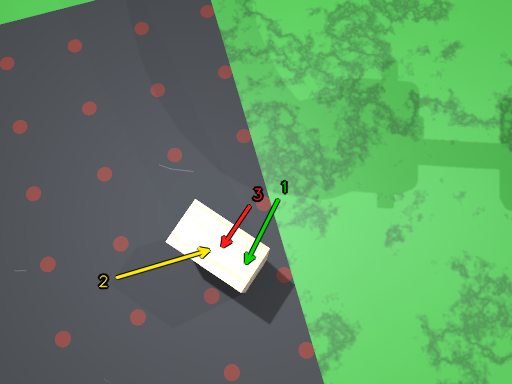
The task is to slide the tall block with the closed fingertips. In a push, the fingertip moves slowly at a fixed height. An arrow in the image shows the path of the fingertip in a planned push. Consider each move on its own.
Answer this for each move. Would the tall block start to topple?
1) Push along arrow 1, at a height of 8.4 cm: Yes
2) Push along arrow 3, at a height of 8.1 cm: Yes
